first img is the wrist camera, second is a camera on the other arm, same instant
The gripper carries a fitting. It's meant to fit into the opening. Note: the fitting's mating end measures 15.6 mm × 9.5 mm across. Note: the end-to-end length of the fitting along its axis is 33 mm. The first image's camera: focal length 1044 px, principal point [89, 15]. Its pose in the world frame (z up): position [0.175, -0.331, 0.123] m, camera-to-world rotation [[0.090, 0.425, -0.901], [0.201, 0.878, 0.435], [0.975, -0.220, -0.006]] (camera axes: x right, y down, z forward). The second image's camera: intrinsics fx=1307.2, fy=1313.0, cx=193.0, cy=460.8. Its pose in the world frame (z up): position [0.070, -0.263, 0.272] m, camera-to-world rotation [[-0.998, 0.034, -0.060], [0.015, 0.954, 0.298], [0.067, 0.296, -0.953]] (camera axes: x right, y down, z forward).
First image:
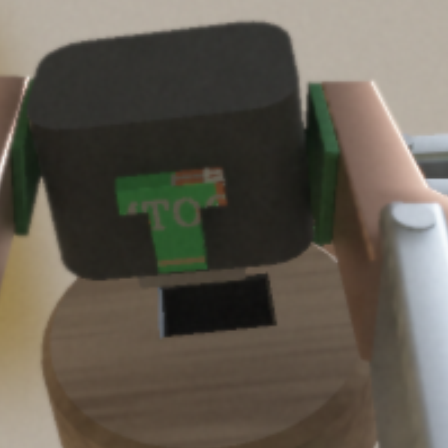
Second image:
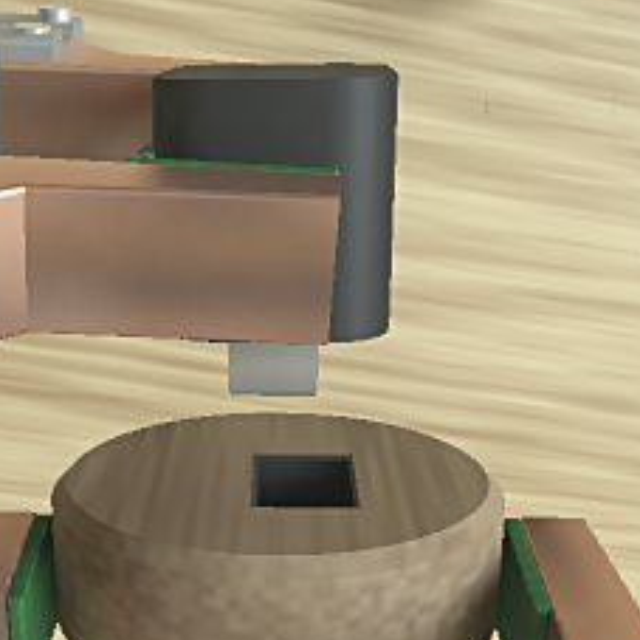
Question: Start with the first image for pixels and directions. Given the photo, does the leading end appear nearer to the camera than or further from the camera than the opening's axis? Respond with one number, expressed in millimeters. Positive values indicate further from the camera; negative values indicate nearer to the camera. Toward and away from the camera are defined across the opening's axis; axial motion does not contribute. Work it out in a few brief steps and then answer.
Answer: The first image: leading end at [192, 263], opening at [215, 304]
The second image: leading end at [275, 377], opening at [303, 479]
Let g be the gap along the axis, d the offset away from the first image's camera, and s the offset to the right in the first image
s ≈ -2.4 mm
In the first image it looks 6.3 mm out along the axis: 0.74 g + 0.67 d + 0.01 s = 6.3
In the second image it looks -3.3 mm across the axis (right is positive): 1.0 d + 0.07 s = -3.3
Solving: g = 11.4 mm, d = -3.1 mm
So: -3.1
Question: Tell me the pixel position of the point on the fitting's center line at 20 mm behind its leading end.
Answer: [174, 152]
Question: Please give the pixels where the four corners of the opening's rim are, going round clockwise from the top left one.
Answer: [161, 287], [265, 275], [273, 323], [163, 334]
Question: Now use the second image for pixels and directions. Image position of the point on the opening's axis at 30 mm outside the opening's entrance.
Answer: [307, 212]
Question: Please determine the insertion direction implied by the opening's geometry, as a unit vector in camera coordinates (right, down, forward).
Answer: [0.01, 0.95, 0.32]
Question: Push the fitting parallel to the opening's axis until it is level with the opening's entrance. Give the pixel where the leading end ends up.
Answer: [274, 472]
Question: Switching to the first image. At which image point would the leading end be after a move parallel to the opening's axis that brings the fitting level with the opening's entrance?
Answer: [202, 320]
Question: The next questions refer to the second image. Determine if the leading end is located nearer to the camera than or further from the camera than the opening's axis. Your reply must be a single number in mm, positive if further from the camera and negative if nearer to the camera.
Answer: 2.2
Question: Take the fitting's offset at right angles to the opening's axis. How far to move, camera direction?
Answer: 2.2 mm toward the camera.
